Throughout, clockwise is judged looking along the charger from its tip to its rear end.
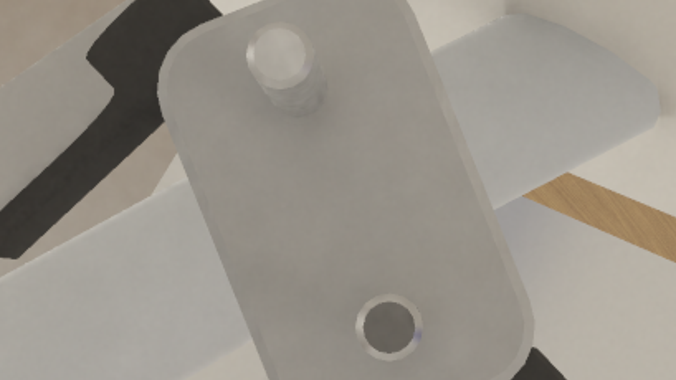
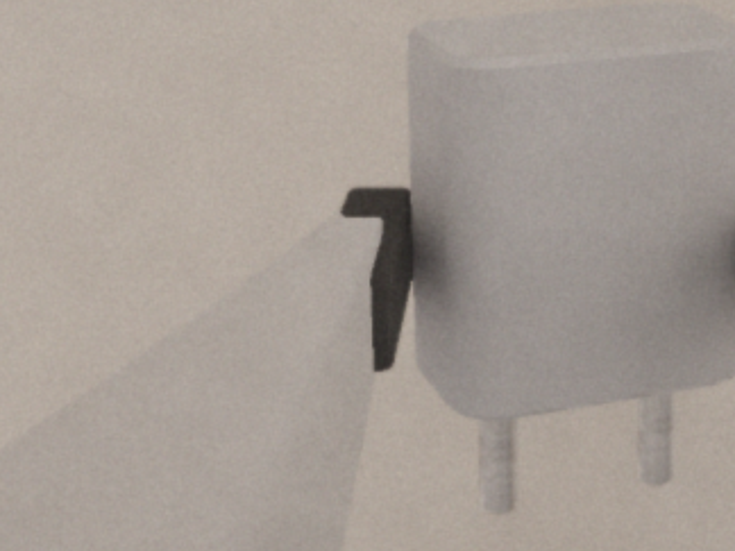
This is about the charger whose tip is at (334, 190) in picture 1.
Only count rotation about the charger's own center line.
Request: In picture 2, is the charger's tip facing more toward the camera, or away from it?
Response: away

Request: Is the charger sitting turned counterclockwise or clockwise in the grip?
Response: clockwise

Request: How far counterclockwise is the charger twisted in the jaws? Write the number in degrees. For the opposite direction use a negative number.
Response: -21.5
